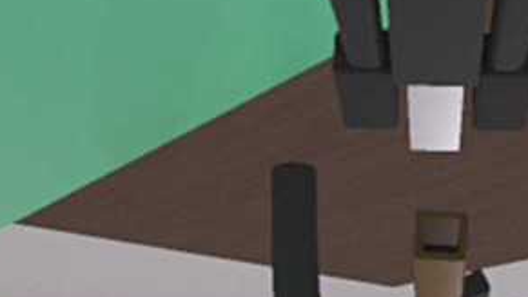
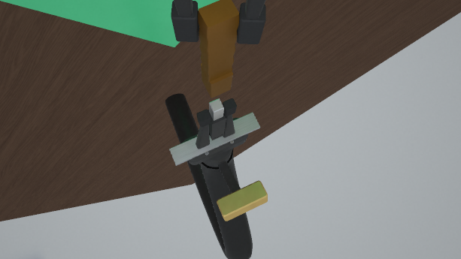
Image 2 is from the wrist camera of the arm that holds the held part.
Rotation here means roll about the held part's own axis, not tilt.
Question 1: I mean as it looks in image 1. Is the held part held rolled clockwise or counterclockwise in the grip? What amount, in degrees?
28° clockwise
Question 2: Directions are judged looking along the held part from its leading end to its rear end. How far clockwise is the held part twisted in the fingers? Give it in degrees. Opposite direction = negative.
+28
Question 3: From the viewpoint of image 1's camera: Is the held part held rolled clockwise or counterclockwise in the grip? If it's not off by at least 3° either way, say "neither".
Clockwise
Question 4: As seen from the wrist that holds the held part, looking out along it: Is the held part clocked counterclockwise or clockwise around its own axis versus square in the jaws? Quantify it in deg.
28° counterclockwise
